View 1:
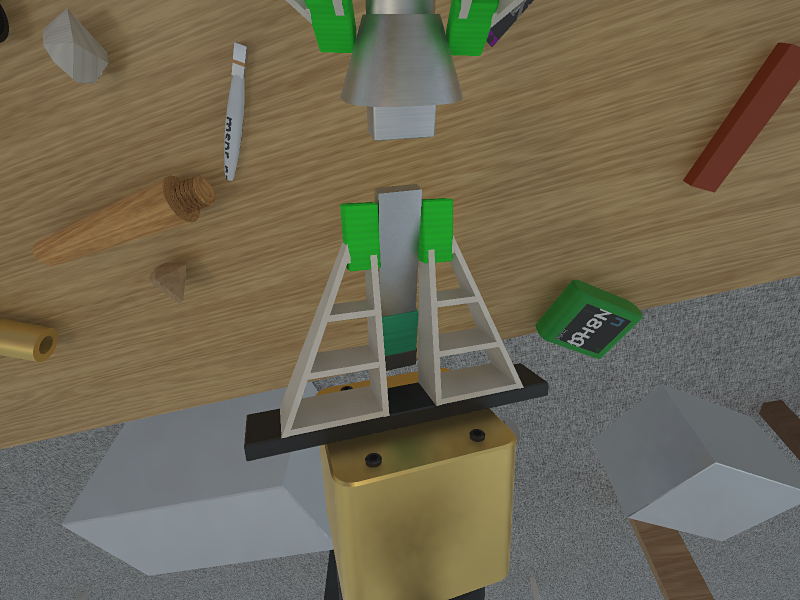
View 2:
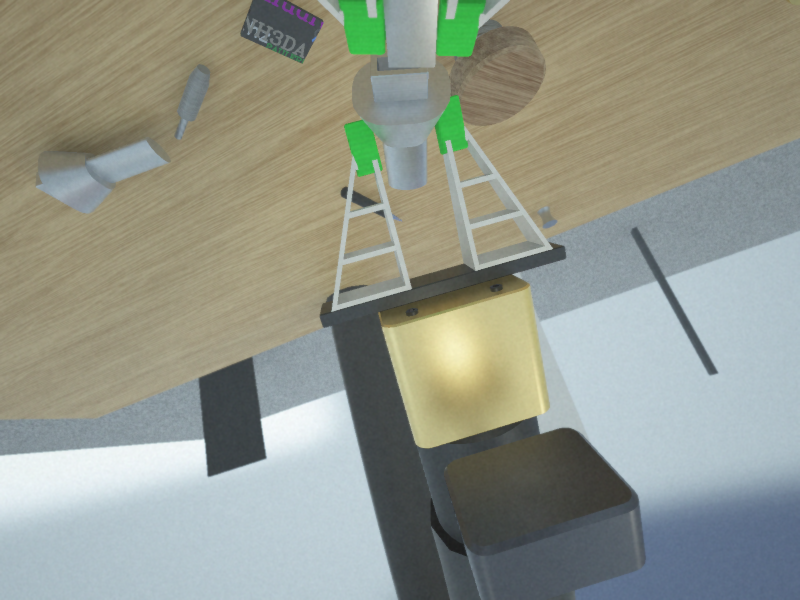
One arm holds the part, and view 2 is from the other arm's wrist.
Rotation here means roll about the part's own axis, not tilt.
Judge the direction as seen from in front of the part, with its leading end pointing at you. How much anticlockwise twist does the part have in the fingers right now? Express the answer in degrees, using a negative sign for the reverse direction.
-15
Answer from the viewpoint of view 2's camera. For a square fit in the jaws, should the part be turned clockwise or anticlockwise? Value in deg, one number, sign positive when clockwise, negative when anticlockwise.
-15
